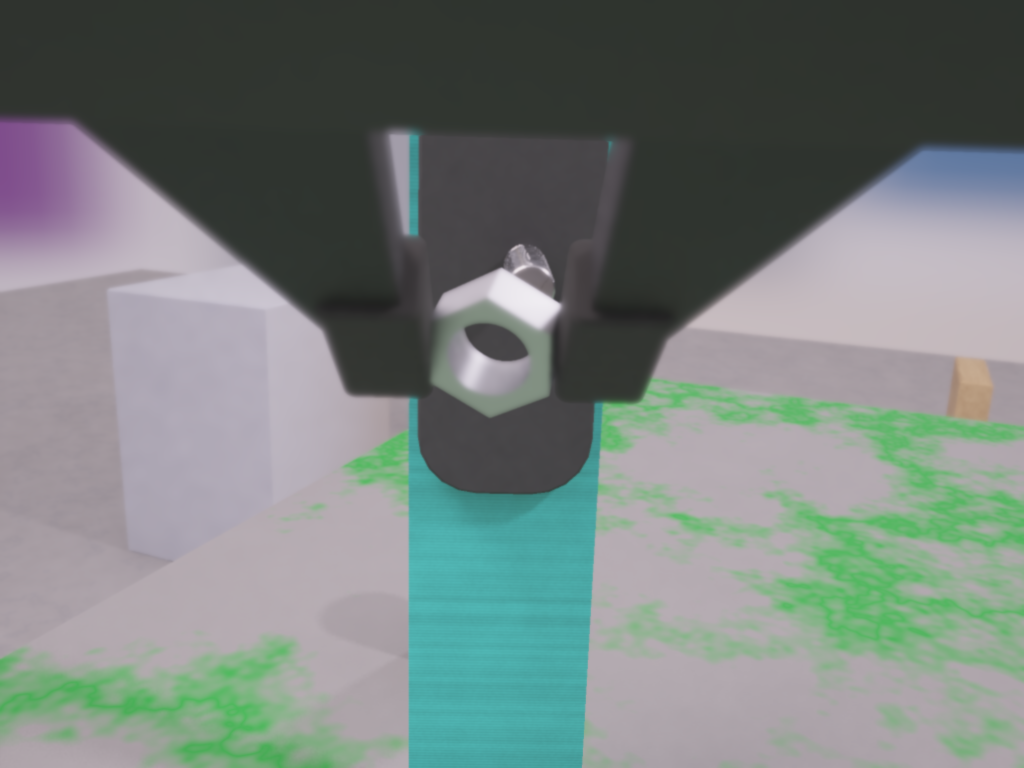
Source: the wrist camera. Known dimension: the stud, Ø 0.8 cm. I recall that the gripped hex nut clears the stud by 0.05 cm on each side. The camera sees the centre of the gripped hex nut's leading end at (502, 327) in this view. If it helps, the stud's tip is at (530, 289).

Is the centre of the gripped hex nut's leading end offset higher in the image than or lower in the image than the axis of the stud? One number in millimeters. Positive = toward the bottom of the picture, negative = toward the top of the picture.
-3
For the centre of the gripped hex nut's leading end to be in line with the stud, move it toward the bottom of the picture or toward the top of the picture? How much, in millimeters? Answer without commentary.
down, 3 mm
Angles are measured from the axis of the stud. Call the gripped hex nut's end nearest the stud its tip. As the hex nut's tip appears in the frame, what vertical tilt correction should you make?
Tip tilted down
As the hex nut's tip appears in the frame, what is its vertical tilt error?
Tip tilted up
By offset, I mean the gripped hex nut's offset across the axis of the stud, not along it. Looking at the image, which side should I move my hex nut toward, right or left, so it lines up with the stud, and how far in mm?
Right, 5 mm
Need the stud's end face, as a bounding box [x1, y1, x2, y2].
[506, 265, 554, 313]
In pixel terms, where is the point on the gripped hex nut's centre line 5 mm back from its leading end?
(492, 350)
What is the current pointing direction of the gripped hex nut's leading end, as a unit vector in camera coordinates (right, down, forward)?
[0.20, -0.54, 0.82]
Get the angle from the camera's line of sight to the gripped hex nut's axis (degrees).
32°
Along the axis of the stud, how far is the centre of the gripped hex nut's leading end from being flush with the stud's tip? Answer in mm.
Unclear when looking along the axis: probably 39 to 55 mm. A look from the side would help.
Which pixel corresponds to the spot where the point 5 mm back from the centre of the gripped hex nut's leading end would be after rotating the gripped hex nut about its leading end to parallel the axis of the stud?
(502, 337)
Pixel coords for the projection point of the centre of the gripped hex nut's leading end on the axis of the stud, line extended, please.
(545, 355)
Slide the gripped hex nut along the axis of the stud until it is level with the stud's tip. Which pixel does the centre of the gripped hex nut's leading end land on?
(500, 269)
